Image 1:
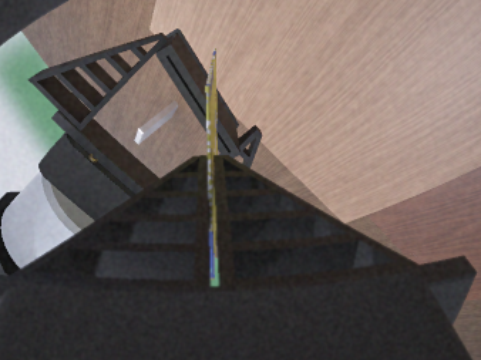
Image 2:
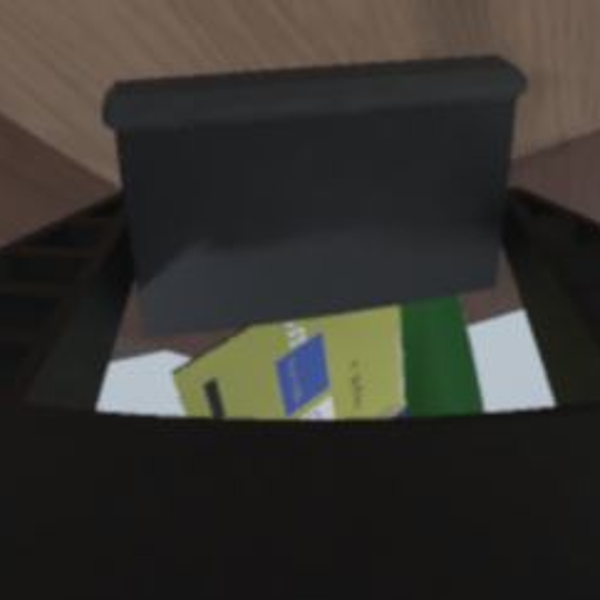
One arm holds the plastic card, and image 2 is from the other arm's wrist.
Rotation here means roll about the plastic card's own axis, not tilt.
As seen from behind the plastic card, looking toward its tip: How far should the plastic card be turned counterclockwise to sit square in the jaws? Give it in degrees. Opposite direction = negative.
0
